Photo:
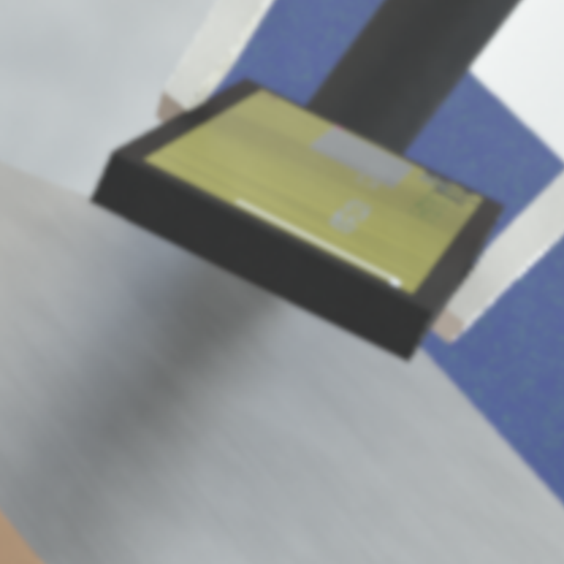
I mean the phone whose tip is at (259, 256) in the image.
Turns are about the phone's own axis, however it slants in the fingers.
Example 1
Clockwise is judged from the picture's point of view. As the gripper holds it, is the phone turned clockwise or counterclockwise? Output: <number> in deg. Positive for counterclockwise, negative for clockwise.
11

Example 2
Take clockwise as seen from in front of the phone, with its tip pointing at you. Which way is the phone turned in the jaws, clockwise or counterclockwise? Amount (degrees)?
Counterclockwise, 11°

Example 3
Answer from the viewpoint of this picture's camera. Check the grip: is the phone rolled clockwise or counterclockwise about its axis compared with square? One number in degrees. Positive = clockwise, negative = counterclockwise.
-11

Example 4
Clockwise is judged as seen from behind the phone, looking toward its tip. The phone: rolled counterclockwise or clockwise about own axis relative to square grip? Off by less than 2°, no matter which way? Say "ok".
Clockwise
